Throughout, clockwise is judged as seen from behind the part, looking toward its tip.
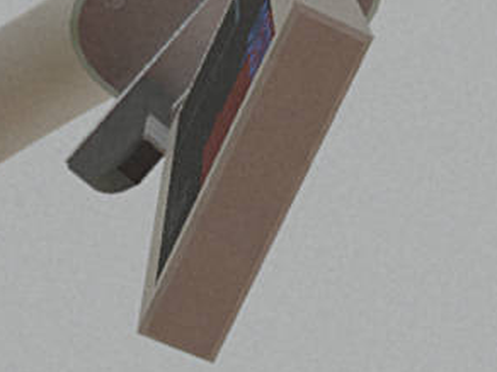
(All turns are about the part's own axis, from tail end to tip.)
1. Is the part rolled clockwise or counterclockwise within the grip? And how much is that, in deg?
16° clockwise

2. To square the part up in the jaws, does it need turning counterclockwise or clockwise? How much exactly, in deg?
16° counterclockwise
